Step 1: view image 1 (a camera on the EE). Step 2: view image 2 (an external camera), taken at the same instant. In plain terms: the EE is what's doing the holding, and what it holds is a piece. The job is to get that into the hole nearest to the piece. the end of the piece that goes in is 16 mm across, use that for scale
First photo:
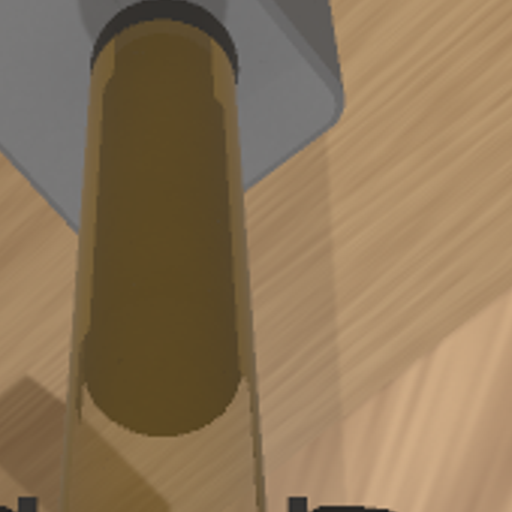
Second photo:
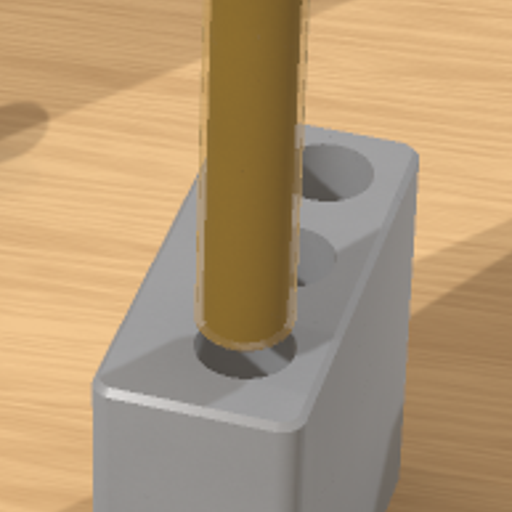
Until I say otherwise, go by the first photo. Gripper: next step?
It's lined up and straight, so push it straight in.
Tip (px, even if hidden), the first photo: [162, 87]
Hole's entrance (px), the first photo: [164, 70]
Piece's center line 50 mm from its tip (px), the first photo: [162, 303]
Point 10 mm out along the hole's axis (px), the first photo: [163, 105]
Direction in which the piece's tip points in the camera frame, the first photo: [0.00, -0.59, 0.81]
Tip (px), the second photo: [244, 322]
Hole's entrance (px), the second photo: [245, 346]
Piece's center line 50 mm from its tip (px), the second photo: [254, 65]
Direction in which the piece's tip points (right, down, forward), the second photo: [-0.03, 0.79, 0.61]
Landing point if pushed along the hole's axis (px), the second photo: [244, 345]
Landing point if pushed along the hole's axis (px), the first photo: [163, 70]
